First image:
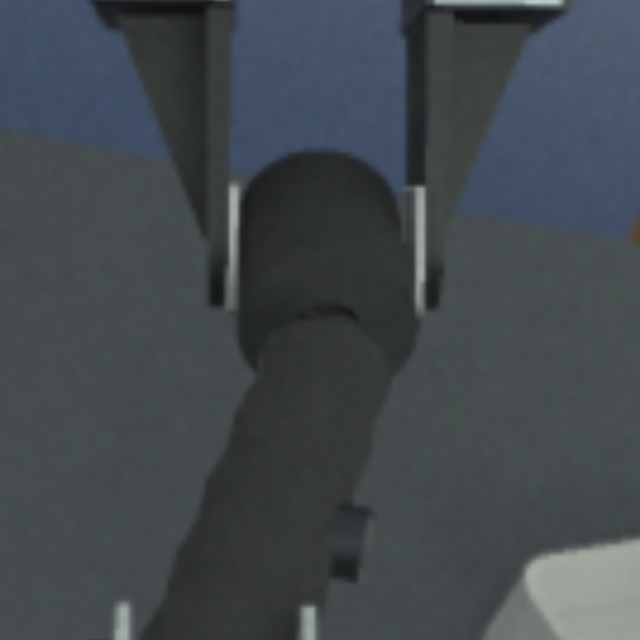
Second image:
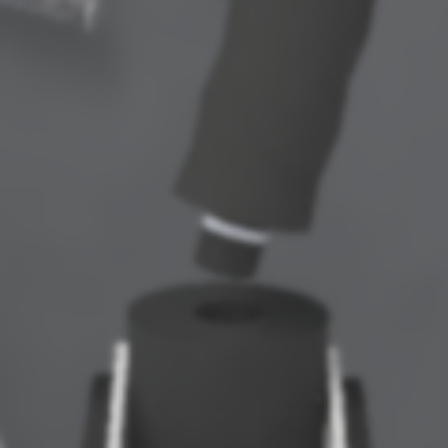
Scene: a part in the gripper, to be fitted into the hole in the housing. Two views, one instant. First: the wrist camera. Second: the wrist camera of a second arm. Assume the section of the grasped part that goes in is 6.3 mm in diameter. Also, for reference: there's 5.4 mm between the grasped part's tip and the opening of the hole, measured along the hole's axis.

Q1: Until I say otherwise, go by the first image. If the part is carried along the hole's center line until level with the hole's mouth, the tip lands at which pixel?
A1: x=334, y=308
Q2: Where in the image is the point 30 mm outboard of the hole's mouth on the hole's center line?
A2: x=345, y=506
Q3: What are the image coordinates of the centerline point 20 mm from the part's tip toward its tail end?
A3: x=293, y=460
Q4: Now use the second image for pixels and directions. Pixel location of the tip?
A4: x=223, y=269
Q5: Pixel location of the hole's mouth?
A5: x=228, y=312
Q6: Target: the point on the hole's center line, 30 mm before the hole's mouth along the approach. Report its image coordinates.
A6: x=233, y=20
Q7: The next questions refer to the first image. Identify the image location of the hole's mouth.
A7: x=328, y=329
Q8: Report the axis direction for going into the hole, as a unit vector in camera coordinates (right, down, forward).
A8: [-0.03, -0.41, 0.91]
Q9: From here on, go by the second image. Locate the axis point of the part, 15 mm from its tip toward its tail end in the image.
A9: x=266, y=126
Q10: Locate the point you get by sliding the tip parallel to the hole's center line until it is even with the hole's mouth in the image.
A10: x=222, y=321
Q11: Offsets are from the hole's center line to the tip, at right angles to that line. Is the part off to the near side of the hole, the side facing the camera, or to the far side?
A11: near
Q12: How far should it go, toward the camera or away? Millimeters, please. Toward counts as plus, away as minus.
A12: -2.7 mm
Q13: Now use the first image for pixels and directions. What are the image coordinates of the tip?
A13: x=337, y=336
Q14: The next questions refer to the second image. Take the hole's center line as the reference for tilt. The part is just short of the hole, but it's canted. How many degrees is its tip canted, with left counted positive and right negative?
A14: +15°
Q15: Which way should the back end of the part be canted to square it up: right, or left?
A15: It should be canted left.
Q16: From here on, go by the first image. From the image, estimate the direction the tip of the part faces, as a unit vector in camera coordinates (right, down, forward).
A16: [0.24, -0.46, 0.86]
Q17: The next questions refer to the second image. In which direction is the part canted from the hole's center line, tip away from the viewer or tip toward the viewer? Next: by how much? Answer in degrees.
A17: 4° toward
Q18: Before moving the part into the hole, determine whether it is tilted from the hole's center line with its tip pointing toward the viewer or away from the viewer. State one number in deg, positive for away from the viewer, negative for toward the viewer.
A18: -4
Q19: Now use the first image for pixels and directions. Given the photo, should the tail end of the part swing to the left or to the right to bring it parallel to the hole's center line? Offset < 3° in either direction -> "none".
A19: Right
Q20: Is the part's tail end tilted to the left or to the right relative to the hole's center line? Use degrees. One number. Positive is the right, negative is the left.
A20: -16
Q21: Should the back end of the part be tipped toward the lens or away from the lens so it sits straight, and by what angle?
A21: Toward the lens, 2°
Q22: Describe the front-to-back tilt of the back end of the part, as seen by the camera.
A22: Leaning away from the camera
